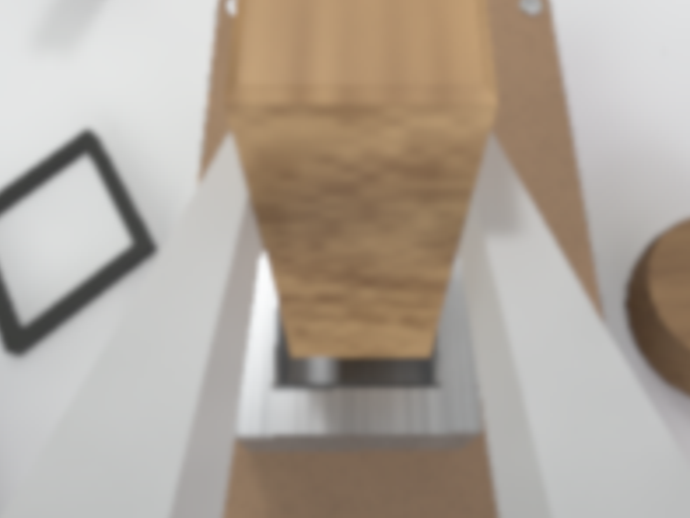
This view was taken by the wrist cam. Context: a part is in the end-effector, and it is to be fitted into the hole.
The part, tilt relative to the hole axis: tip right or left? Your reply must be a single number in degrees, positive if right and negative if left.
1
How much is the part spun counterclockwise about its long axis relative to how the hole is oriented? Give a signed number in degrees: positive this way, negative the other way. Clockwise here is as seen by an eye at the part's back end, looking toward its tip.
-1
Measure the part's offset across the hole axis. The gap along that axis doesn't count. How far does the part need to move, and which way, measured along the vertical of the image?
1.6 mm toward the bottom
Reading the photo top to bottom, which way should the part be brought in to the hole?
Toward the bottom
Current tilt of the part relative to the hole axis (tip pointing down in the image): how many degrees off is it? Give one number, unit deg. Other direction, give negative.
3
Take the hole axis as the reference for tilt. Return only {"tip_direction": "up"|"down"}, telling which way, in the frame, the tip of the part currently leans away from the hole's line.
{"tip_direction": "down"}
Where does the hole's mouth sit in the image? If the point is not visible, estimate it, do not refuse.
(356, 298)
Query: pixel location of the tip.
(360, 286)
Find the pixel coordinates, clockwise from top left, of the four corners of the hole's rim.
(284, 222), (426, 221), (434, 381), (277, 383)
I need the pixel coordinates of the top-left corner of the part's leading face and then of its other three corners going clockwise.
(304, 227), (416, 227), (421, 350), (299, 350)
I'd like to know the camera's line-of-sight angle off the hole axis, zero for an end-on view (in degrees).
12°
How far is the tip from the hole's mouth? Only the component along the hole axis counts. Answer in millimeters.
Can't tell exactly when looking along the axis: probably 0 to 8 mm. A look from the side would help.
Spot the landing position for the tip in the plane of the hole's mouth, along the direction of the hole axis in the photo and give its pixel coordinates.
(360, 287)
